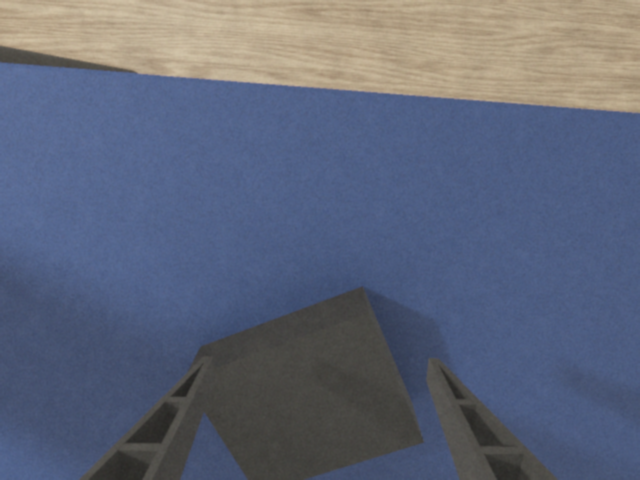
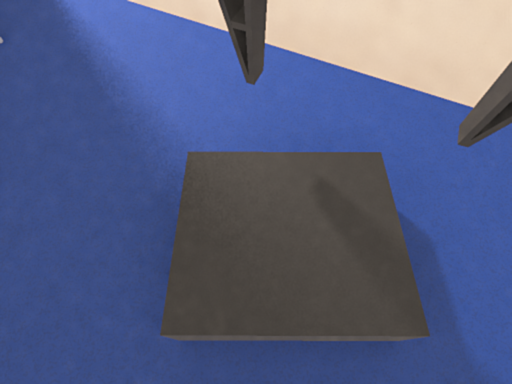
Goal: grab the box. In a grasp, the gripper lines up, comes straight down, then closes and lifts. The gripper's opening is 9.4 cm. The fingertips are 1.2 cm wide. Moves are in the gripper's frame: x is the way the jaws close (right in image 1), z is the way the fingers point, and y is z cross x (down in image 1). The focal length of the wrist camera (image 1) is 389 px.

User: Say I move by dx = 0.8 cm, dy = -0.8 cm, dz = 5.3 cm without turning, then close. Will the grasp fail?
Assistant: Yes

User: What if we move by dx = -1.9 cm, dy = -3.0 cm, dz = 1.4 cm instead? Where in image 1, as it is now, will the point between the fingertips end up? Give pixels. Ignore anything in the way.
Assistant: (280, 292)

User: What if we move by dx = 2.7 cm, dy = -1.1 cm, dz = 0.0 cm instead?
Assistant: (383, 347)
